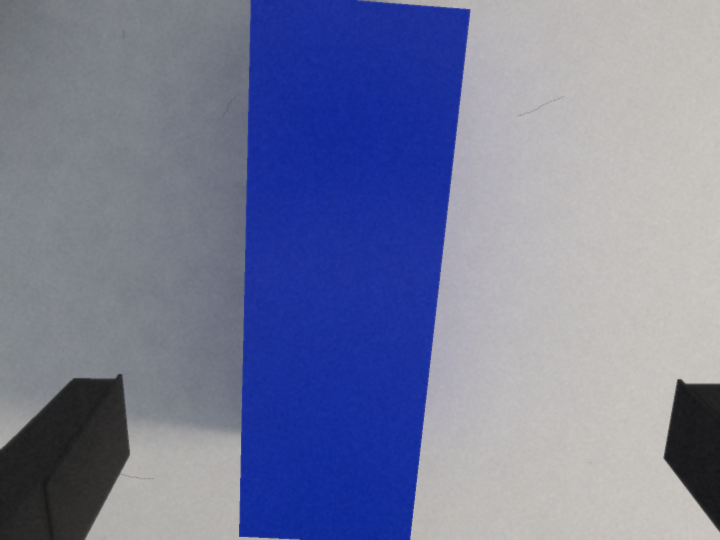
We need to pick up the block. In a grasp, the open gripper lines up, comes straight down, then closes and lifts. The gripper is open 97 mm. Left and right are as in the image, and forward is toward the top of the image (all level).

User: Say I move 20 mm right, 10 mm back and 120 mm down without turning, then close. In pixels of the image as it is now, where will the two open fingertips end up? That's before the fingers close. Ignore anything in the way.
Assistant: (293, 262) and (571, 266)

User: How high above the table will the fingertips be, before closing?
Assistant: 22 mm

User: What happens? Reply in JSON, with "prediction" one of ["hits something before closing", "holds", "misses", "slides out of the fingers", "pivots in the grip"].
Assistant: {"prediction": "hits something before closing"}

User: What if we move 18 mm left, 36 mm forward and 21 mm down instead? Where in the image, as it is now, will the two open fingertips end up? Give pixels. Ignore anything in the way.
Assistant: (42, 188) and (554, 196)

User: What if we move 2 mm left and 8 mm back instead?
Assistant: (118, 454) and (651, 457)

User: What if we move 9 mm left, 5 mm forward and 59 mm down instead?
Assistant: (157, 282) and (535, 286)
